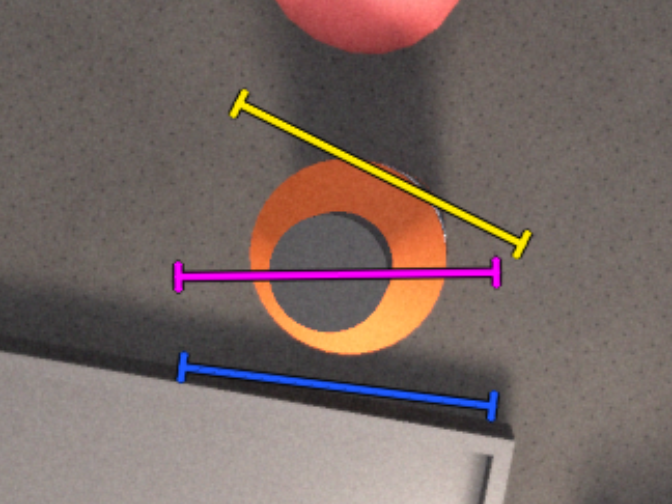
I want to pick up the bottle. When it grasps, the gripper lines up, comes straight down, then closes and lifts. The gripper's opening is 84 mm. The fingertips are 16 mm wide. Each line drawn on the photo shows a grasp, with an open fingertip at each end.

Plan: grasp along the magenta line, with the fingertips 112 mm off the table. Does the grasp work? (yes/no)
yes
